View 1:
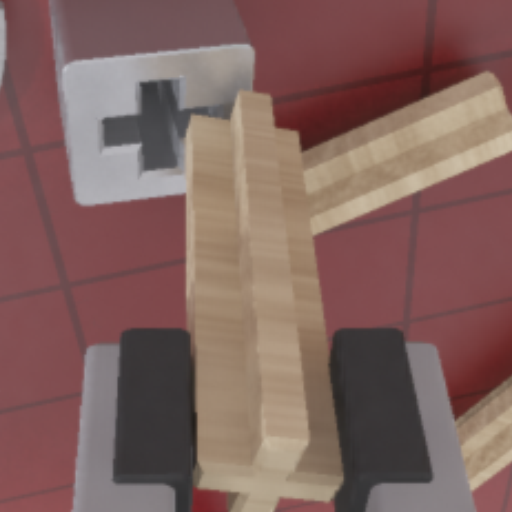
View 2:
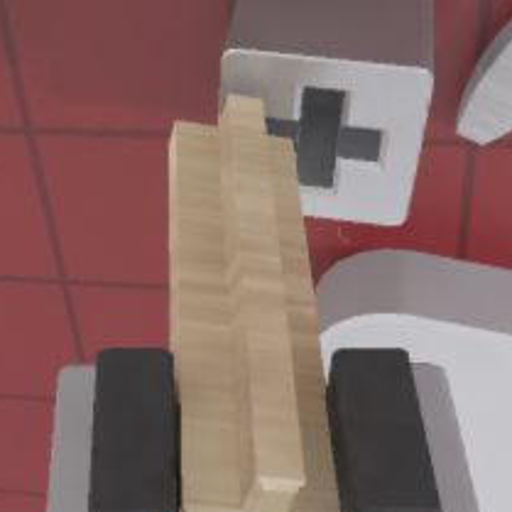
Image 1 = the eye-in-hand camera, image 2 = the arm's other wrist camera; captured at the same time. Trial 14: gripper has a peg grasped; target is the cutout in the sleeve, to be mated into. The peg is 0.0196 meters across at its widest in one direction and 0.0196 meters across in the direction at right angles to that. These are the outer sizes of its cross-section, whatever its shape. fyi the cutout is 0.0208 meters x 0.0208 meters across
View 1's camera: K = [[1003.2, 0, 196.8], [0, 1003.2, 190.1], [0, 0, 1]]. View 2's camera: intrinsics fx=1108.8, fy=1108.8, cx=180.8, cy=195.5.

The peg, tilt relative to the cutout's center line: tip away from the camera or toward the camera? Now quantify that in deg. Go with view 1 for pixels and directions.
Away, 3°
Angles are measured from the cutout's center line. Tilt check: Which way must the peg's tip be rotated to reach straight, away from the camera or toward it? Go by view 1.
The tip must be rotated 3° toward the camera.
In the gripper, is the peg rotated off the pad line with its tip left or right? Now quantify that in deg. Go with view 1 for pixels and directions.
0°
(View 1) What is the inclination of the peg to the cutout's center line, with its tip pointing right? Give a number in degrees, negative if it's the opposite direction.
10
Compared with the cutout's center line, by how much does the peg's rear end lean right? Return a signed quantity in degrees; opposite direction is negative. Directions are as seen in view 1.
-10
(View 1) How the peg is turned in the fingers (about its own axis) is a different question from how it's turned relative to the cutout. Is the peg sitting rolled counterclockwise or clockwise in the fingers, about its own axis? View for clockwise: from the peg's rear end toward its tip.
Clockwise
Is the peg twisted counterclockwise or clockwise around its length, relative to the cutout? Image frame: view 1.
Clockwise
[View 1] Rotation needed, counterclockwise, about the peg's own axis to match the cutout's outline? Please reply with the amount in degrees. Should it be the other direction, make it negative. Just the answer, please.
12
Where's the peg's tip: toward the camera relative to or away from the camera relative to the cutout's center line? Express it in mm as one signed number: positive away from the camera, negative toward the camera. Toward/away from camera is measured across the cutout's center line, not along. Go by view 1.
4.1
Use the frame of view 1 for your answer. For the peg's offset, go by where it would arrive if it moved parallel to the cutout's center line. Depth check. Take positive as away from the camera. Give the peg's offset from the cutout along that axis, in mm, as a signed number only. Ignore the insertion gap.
+4.1
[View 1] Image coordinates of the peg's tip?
[241, 131]
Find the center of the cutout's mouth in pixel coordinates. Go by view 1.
[161, 130]
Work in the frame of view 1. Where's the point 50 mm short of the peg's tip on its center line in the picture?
[257, 349]
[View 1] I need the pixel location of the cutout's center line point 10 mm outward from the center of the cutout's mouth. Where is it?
[170, 166]
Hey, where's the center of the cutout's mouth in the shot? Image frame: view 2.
[317, 143]
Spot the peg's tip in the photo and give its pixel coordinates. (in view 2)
[230, 139]
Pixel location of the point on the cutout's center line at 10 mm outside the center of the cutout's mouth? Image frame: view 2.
[312, 182]
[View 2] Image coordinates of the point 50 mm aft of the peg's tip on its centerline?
[247, 380]
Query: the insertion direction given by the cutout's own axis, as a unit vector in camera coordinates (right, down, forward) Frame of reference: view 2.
[0.17, -0.66, 0.74]
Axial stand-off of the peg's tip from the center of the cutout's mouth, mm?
2.3 mm
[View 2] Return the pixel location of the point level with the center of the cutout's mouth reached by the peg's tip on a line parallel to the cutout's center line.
[232, 130]
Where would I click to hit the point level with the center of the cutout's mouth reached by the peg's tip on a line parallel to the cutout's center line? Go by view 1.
[238, 123]
